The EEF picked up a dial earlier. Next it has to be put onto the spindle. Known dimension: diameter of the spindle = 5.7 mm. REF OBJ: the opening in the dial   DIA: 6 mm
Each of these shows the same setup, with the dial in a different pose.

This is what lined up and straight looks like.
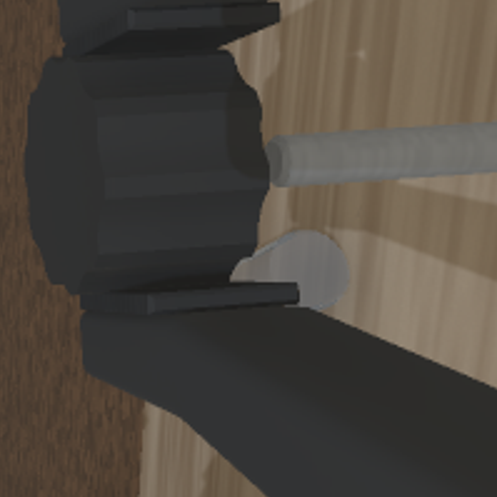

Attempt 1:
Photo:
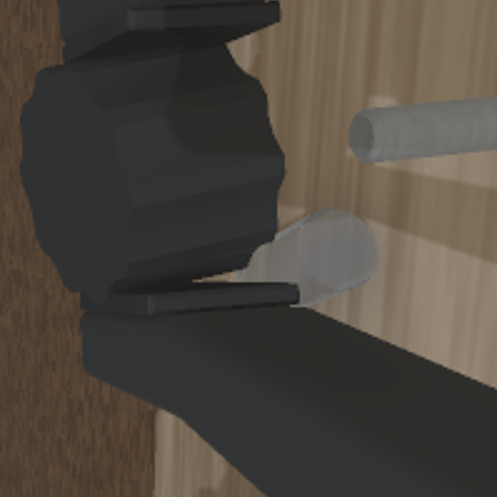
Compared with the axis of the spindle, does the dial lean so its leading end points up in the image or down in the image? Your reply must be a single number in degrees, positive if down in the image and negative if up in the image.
-6

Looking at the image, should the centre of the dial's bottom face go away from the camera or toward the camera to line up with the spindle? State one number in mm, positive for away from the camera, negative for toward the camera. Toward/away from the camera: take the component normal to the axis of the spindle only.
-8
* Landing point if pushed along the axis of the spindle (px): (318, 144)
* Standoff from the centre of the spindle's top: 13 mm
